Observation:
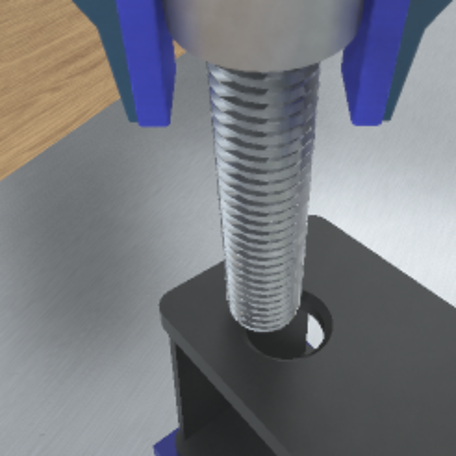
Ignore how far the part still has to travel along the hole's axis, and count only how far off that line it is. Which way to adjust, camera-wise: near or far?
Near.

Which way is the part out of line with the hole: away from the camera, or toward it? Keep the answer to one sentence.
It is out of line away from the camera.

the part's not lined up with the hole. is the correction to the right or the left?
to the right

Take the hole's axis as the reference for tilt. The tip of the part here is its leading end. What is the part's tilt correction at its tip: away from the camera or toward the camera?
The tip needs 14° toward the camera.

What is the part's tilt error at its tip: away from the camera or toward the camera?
The tip is off by 14° away from the camera.
